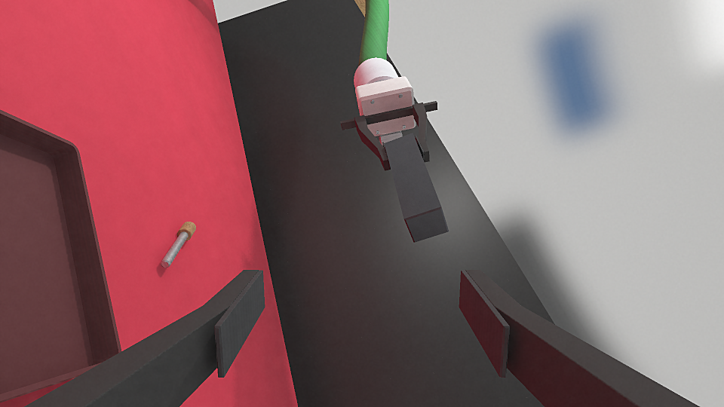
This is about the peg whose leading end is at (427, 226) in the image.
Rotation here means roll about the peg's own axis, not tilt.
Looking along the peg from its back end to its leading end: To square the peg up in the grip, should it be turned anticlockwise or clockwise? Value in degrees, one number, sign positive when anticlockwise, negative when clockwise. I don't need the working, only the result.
11
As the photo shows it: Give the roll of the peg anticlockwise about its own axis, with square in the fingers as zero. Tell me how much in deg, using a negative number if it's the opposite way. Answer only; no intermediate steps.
11
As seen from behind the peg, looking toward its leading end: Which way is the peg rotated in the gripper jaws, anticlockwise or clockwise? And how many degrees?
Clockwise, 11°
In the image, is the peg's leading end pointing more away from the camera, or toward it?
Toward
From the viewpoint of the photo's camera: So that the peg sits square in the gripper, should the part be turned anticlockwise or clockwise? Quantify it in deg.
Clockwise, 11°
